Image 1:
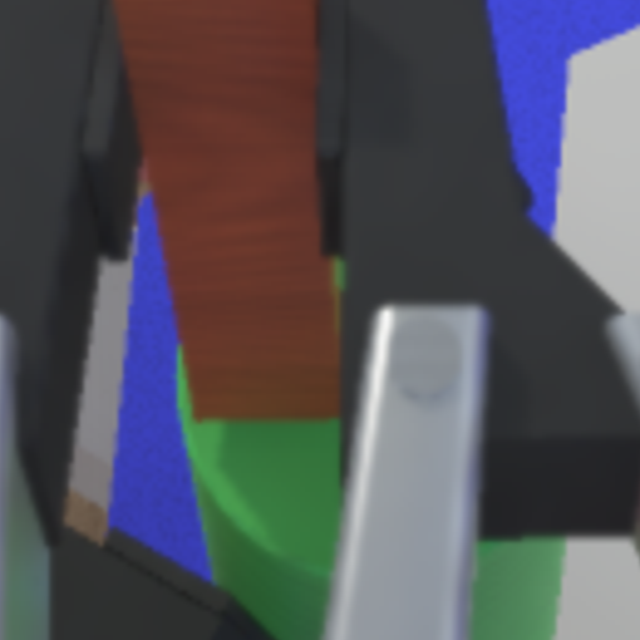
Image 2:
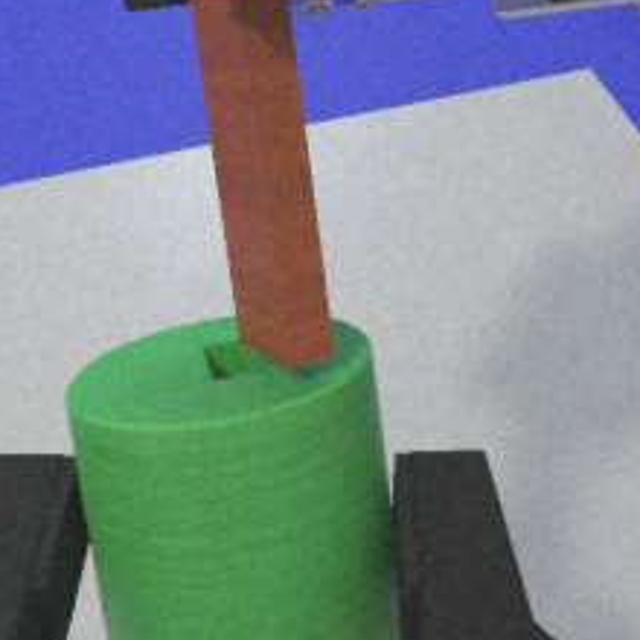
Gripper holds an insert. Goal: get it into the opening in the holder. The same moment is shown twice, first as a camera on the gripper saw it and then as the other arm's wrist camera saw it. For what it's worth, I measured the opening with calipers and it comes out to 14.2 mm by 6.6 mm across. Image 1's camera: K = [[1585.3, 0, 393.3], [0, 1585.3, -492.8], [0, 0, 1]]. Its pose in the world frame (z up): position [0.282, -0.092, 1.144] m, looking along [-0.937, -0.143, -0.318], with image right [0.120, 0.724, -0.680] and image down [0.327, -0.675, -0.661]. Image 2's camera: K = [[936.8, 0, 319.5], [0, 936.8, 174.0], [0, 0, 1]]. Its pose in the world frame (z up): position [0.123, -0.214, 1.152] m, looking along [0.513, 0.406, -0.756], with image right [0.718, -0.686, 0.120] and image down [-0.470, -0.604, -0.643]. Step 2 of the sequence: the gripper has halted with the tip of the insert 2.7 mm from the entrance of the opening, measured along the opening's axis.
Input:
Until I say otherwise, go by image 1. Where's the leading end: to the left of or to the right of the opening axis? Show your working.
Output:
Leading end at x=269, y=386, opening at x=377, y=365
Gap along the axis ≈ 2.7 mm
Pushed straight in, it lands at x=271, y=400
Its miss has a component of 108.2 px left
Scale that way ≈ 10.54 px/mm
Offset = 108.2 / 10.54 = 10.3 mm
So: left
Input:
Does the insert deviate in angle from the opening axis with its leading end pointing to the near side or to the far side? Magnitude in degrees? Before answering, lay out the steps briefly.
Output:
Leading end at x=269, y=386
50 mm back along its center line: x=230, y=69
If it were straight, that would be at x=230, y=69
The difference has a component of 0.0 px to the far side
At about 11.67 px/mm, that's 0.0 / 11.67 = 0.0 mm
Its rear end leans asin(0.0 / 50) = 0° that way
So: 0°
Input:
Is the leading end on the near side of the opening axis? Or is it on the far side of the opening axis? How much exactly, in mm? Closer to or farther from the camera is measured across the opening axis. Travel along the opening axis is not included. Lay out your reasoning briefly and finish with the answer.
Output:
Image 1: leading end at x=269, y=386, opening at x=377, y=365
Image 2: leading end at x=285, y=348, opening at x=232, y=357
Let g be the gap along the axis, d the offset away from image 1's camera, and s the offset to the right in image 1
s ≈ -10.3 mm
In image 1 it looks -1.2 mm out along the axis: 0.42 g + 0.9 d + 0.06 s = -1.2
In image 2 it looks 0.0 mm out along the axis: 0.95 g - 0.15 d + 0.28 s = 0.0
Solving: g = 2.7 mm, d = -1.9 mm
So: 1.9 mm to the near side
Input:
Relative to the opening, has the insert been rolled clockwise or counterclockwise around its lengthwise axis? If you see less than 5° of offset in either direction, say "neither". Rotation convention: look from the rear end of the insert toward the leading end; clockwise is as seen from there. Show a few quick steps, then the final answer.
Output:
Across its leading end, its midline runs from x=196, y=388 to x=342, y=385
Matched to the opening, that would run from x=202, y=365 to x=338, y=408
So it's rolled about 17° counterclockwise
So: counterclockwise
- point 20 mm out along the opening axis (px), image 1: x=372, y=257
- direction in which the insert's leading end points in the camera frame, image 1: [0.01, 0.80, 0.59]
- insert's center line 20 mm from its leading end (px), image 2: x=263, y=188
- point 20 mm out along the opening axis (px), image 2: x=210, y=208
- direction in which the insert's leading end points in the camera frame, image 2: [0.13, 0.98, 0.15]
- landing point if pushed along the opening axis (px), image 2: x=288, y=369
